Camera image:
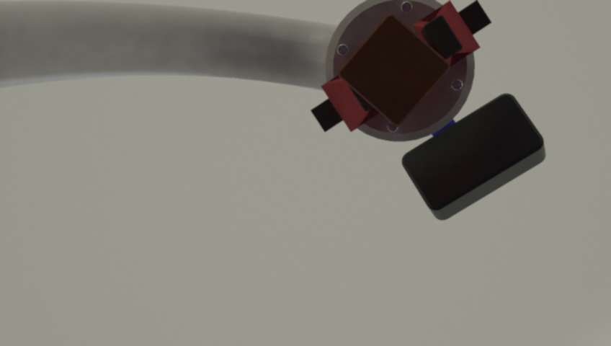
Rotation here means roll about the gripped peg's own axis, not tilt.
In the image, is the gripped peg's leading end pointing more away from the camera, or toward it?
Toward
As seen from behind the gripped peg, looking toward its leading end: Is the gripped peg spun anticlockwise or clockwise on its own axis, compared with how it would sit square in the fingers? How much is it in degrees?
Clockwise, 15 degrees
